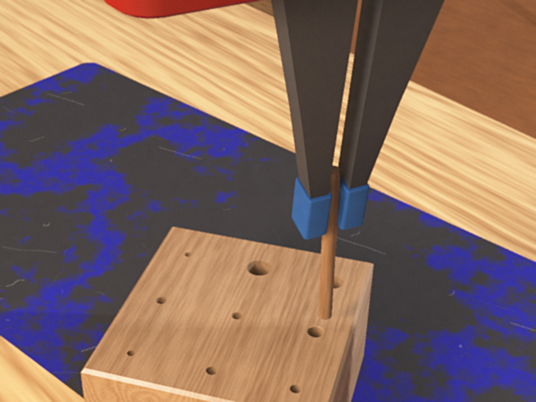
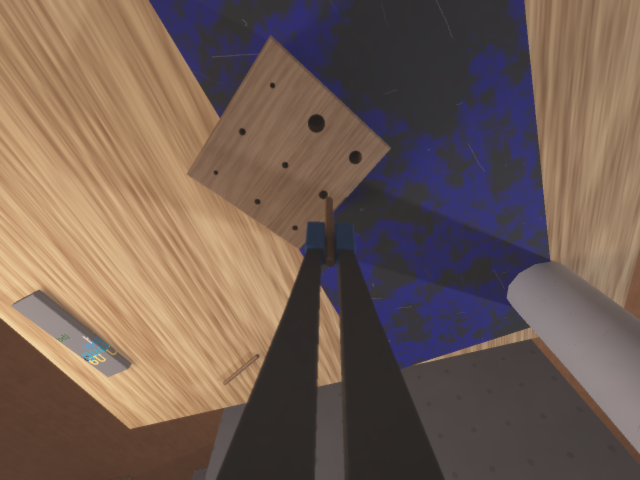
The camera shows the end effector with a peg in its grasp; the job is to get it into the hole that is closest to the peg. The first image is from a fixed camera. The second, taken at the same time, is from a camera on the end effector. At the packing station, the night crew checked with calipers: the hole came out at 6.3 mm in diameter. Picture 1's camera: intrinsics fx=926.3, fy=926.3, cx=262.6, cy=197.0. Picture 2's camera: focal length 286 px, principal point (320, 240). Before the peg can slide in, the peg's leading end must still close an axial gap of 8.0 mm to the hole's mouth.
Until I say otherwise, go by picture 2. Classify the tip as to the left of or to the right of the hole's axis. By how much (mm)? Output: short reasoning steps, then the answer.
Tip at (328, 200), hole at (323, 194)
Gap along the axis ≈ 8.0 mm
Pushed straight in, it lands at (328, 196)
Its miss has a component of 4.4 px to the right
Scale that way ≈ 1.45 px/mm
Offset = 4.4 / 1.45 = 3.0 mm
Answer: Right, 3.0 mm
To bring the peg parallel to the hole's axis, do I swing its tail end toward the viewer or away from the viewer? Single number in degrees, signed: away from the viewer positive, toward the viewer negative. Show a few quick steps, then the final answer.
If it were straight, the peg would be seen about 21° from end-on
It's seen about 24° from end-on
Its tail end leans 24 - 21 = 3° away from the viewer, so its tip points toward the viewer
Answer: -3
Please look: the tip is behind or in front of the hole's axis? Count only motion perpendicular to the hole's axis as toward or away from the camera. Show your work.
Picture 2: tip at (328, 200), hole at (323, 194)
Picture 1: tip at (325, 315), hole at (315, 331)
Let g be the gap along the axis, d the offset away from picture 2's camera, and s the offset to the right in picture 2
s ≈ 3.1 mm
In picture 2 it looks 3.9 mm out along the axis: 0.34 g + 0.94 d - 0.02 s = 3.9
In picture 1 it looks 6.4 mm out along the axis: 0.74 g - 0.54 d + 0.4 s = 6.4
Solving: g = 8.0 mm, d = 1.3 mm
Answer: Behind
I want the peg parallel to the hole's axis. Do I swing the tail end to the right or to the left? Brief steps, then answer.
Tip at (328, 200)
50 mm back along its center line: (329, 239)
If it were straight, that would be at (333, 234)
The difference has a component of 5.0 px to the left
At about 1.94 px/mm, that's 5.0 / 1.94 = 2.6 mm
Its tail end leans asin(2.6 / 50) = 3° that way, so its tip points to the right
Answer: Right
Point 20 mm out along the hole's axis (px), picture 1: (318, 292)
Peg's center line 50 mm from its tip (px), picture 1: (330, 216)
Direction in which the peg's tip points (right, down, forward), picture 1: [0.00, 0.79, 0.61]
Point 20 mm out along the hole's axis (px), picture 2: (324, 205)
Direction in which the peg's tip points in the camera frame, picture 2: [0.02, -0.52, 0.85]
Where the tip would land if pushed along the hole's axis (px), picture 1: (323, 331)
